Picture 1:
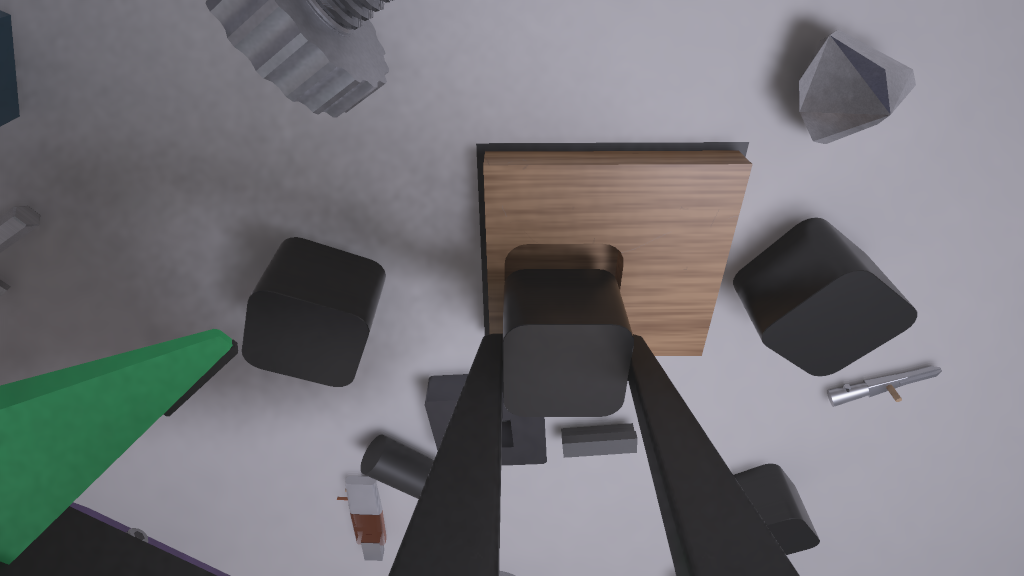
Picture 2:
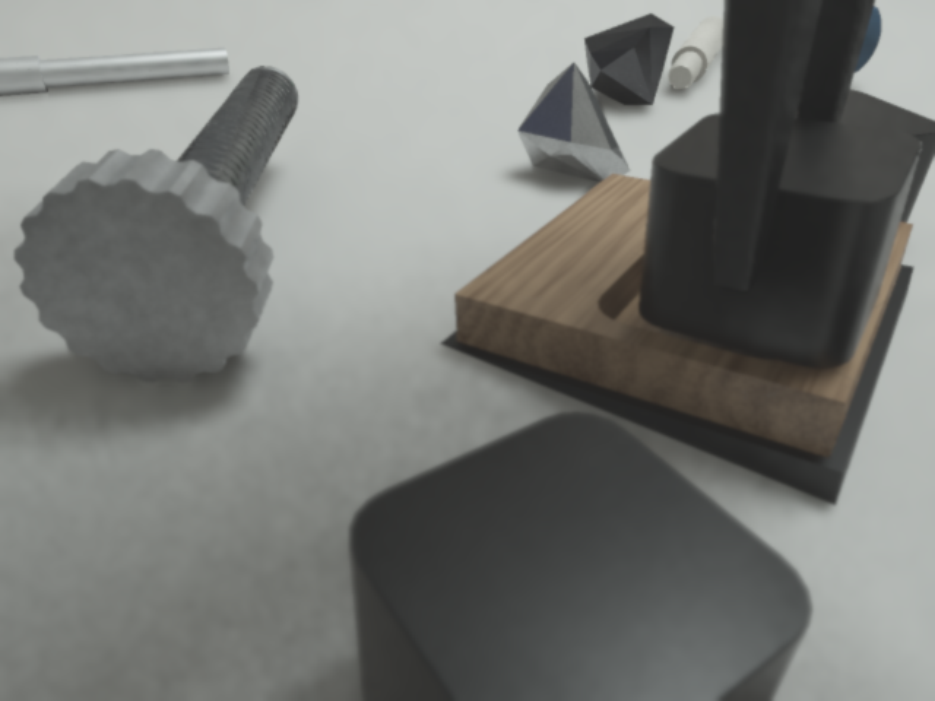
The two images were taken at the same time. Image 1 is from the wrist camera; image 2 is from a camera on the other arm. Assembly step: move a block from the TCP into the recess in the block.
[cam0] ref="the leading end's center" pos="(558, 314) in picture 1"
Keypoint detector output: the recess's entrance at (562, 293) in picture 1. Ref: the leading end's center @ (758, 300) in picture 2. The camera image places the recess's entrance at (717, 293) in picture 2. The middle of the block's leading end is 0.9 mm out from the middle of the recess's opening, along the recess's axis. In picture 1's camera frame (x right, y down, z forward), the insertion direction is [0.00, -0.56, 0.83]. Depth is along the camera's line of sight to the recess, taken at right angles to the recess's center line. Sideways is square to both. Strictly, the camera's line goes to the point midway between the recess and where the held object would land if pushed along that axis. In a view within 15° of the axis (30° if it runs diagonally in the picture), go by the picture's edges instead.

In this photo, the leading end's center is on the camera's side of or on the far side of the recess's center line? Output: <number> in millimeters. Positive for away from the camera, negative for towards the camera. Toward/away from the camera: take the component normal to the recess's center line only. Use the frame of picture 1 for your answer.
+7.3

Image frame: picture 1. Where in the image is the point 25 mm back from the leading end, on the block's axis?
(565, 369)

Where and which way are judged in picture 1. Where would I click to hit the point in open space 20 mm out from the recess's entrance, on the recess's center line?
(567, 334)

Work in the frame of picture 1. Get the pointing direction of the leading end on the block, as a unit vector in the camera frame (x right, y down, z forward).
[0.00, -0.56, 0.83]

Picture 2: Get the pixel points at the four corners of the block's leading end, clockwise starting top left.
(695, 243), (884, 282), (844, 378), (625, 320)

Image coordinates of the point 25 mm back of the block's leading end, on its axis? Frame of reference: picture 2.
(785, 161)

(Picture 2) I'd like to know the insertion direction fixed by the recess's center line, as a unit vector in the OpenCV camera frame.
[0.04, 0.84, 0.54]

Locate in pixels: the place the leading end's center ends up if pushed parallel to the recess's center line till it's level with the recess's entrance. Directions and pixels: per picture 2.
(757, 305)

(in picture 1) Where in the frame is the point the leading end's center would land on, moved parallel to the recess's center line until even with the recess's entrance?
(558, 313)

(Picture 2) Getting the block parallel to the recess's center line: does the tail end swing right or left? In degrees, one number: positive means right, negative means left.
0
